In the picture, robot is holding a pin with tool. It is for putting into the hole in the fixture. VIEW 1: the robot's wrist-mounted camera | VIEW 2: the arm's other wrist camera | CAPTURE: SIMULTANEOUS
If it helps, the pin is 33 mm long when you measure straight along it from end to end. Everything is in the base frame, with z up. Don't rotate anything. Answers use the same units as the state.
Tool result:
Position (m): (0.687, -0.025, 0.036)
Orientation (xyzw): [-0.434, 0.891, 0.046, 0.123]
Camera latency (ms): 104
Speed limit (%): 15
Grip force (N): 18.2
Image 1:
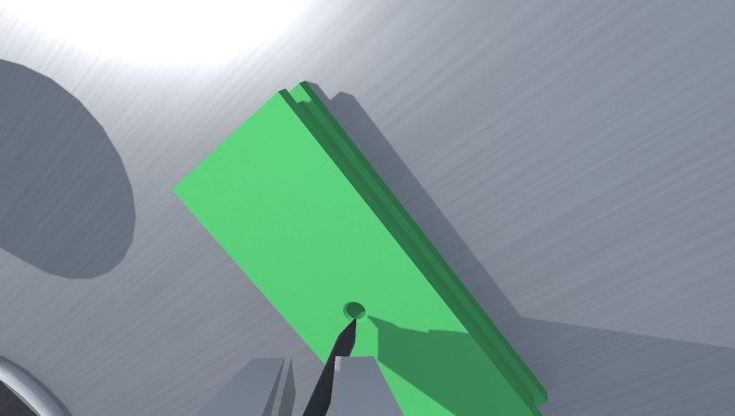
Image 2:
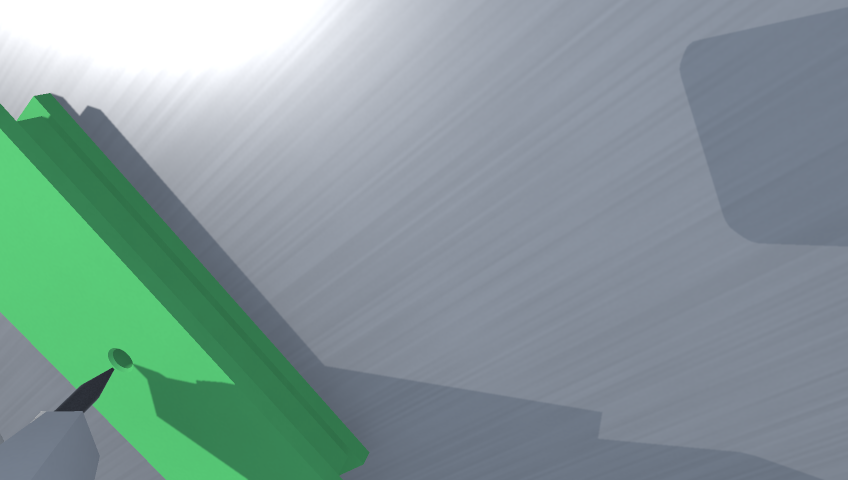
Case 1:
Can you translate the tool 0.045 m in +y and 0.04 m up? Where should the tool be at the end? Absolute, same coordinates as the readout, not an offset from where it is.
(0.687, 0.020, 0.076)
